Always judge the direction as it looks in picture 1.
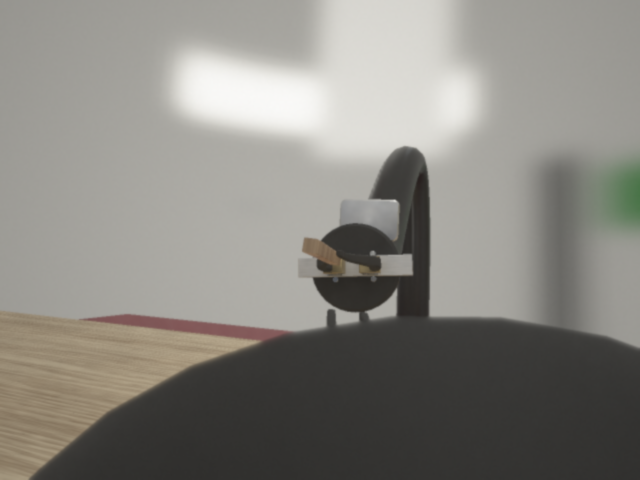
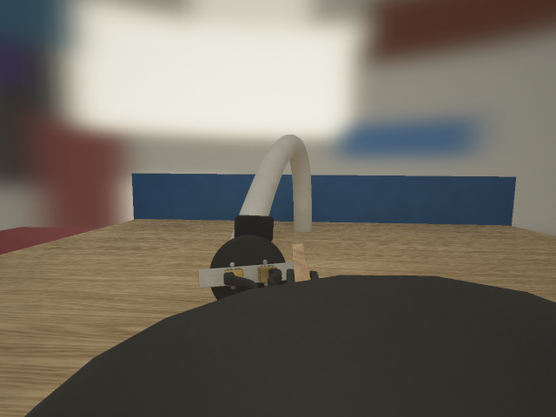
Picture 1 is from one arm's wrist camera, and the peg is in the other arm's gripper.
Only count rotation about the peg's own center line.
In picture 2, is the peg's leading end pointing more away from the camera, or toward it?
away
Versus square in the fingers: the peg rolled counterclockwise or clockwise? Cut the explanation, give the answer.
clockwise
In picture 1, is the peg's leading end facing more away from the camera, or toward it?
toward
